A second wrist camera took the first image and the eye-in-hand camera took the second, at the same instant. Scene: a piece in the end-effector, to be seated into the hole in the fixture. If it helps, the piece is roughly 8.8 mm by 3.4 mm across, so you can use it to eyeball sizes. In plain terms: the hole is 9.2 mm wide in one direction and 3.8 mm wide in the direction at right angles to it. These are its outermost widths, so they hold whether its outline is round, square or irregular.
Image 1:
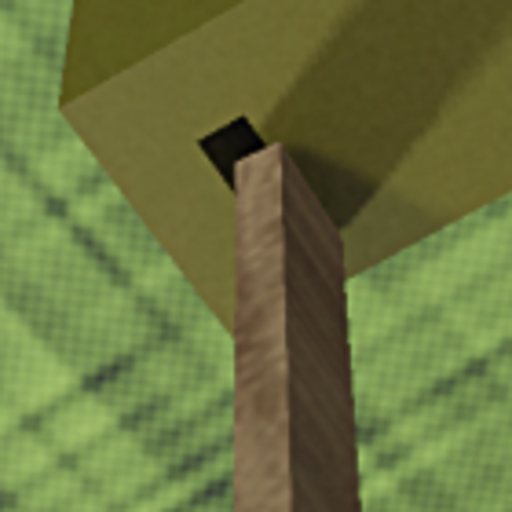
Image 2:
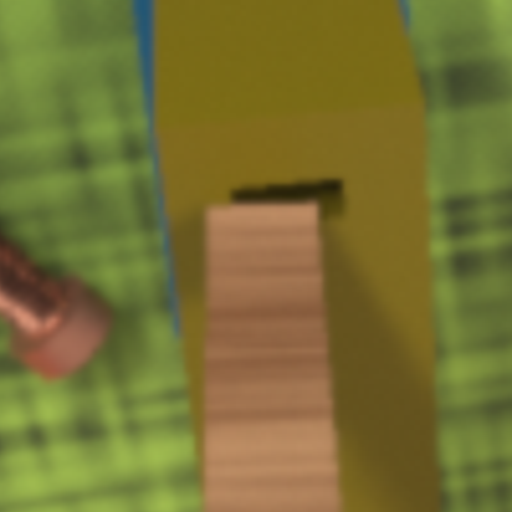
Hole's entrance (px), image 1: (257, 179)
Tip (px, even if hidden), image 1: (289, 197)
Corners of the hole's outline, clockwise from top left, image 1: (195, 141), (244, 114), (317, 215), (269, 242)
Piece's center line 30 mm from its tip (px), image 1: (299, 481)
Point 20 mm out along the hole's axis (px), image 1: (261, 342)
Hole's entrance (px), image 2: (288, 203)
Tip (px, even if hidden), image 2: (262, 219)
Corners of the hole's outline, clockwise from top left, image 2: (230, 189), (343, 178), (345, 217), (234, 227)
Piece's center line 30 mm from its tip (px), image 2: (270, 453)
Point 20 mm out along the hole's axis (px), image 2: (306, 353)
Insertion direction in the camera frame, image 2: [-0.07, -0.53, 0.85]
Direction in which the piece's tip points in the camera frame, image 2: [-0.03, -0.51, 0.86]
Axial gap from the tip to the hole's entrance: 0.3 mm
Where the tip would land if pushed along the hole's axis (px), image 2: (262, 217)
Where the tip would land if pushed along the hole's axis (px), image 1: (289, 195)

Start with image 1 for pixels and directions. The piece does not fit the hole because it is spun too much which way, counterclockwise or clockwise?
clockwise

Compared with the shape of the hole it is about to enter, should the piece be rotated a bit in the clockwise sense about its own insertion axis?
No

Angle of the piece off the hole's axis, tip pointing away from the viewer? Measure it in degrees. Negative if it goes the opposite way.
-2.5

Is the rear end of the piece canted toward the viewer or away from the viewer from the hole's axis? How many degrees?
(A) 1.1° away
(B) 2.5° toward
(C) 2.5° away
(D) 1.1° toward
C

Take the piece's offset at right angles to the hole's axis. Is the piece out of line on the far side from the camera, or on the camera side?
On the far side from the camera, 1.3 mm.

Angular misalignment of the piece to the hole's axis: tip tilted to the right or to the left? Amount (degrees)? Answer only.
Right, 0.4°
